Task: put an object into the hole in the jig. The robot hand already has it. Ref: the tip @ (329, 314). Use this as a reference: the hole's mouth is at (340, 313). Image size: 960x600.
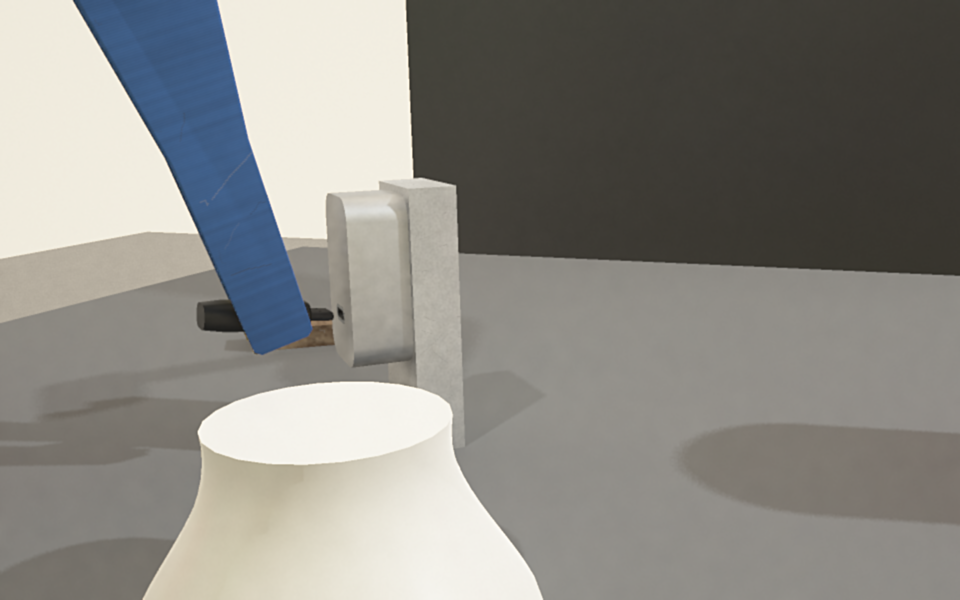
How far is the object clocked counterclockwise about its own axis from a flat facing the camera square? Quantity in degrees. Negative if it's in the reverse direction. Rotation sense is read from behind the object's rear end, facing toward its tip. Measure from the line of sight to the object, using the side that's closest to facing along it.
-12
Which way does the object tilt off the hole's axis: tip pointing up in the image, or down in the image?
down
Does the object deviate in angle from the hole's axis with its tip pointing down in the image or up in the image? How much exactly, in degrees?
down, 5°
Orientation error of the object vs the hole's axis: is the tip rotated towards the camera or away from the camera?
away
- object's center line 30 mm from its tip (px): (222, 315)
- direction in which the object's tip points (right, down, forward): [0.88, -0.01, 0.47]
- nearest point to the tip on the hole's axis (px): (329, 314)
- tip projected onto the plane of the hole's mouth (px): (340, 313)
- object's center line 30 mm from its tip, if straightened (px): (220, 325)
